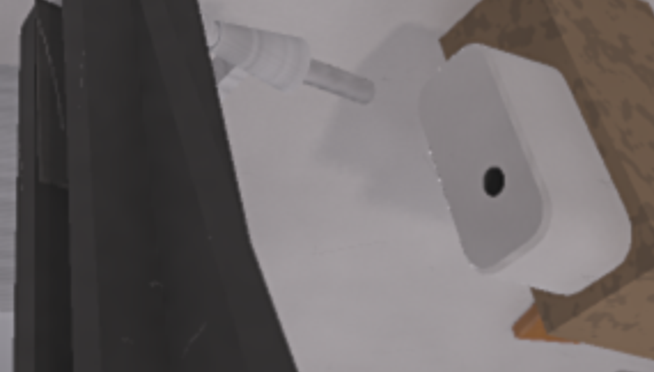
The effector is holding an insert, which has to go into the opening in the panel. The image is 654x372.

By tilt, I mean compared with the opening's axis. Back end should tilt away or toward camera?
away

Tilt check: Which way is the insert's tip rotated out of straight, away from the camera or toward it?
The tip is rotated 3° away from the camera.

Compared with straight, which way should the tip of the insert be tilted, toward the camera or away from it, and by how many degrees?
Toward the camera, 3°

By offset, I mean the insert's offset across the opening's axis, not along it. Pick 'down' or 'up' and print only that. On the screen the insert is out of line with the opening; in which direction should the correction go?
down

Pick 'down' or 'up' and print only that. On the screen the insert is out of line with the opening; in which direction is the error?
up

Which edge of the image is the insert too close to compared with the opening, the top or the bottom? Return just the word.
top

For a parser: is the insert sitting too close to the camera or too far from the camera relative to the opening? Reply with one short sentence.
It is too far from the camera.

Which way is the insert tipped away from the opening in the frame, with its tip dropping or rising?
dropping

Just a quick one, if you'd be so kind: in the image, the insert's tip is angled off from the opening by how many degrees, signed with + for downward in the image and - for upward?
+3°

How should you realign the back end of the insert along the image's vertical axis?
Tilt it down
